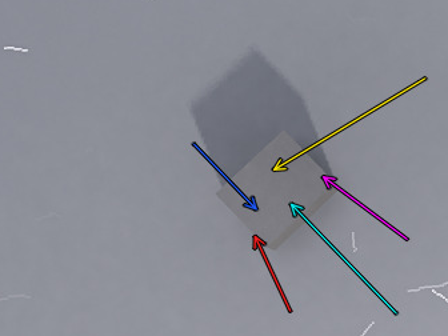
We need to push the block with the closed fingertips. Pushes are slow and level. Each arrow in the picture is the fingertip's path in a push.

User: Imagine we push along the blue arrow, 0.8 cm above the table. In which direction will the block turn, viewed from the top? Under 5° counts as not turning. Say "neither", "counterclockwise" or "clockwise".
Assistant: counterclockwise
